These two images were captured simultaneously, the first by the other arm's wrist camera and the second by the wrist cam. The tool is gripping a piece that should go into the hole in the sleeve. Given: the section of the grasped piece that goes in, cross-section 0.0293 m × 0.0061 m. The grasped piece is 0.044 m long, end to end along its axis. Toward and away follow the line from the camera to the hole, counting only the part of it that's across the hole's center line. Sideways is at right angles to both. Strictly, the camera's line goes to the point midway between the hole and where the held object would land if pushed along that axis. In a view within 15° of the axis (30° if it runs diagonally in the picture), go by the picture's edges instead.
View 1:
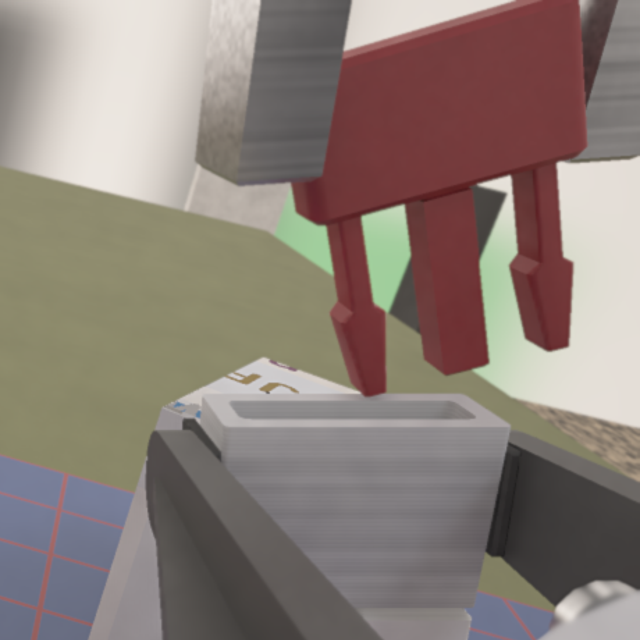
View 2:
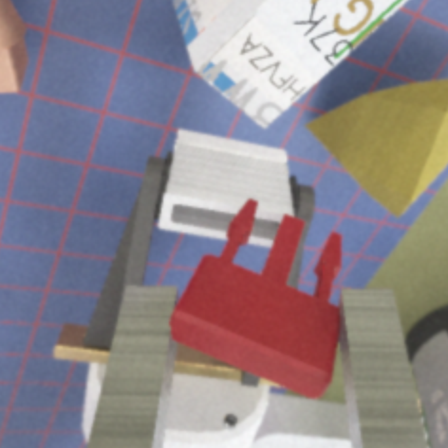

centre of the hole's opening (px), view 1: [349, 409]
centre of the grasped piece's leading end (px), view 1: [456, 364]
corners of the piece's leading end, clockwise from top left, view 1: [349, 381], [545, 332], [571, 346], [365, 398]
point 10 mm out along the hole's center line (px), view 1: [360, 334]
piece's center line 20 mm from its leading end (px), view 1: [440, 222]
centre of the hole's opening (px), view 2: [226, 222]
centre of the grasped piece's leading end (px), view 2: [291, 224]
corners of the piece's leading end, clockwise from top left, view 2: [248, 197], [342, 234], [334, 250], [242, 214]
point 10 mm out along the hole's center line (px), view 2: [225, 247]
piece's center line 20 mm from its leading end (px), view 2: [274, 275]
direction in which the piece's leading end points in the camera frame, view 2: [0.26, -0.50, 0.83]
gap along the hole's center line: 3.9 mm
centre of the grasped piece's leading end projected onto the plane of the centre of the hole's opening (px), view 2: [290, 214]
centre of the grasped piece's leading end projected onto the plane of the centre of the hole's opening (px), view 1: [451, 392]
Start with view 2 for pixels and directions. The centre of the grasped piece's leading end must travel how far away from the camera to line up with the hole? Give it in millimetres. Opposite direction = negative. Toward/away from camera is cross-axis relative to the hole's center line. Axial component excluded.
+1.8
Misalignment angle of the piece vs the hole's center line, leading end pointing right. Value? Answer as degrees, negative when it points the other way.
+16.2
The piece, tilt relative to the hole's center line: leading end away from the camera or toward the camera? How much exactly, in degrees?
2.8° away
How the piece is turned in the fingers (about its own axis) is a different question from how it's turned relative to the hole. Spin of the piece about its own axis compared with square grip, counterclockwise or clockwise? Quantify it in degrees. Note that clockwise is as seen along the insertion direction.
15.6° clockwise
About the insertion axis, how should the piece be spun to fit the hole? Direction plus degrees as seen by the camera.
CCW 1.7°
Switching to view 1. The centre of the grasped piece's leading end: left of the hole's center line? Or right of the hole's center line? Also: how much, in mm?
11.7 mm right
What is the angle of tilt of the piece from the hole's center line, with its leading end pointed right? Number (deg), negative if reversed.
+13.8
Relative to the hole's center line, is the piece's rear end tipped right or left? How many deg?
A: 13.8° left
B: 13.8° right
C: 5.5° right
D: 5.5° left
A
